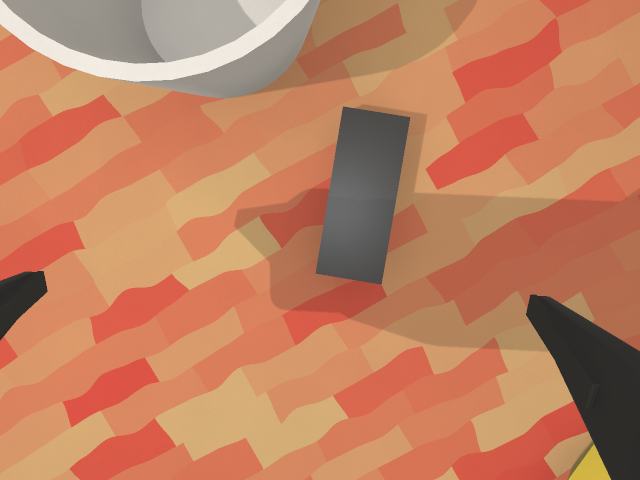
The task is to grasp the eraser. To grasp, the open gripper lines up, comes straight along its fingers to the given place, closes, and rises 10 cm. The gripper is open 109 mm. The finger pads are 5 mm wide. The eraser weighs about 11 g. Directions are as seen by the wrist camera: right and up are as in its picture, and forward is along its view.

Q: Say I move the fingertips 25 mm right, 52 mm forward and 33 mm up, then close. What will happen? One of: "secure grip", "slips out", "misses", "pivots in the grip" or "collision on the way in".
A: secure grip

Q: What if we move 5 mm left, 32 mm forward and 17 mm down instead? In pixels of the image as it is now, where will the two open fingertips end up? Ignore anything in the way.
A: (88, 329) and (463, 348)

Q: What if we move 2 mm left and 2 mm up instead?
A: (36, 271) and (517, 294)
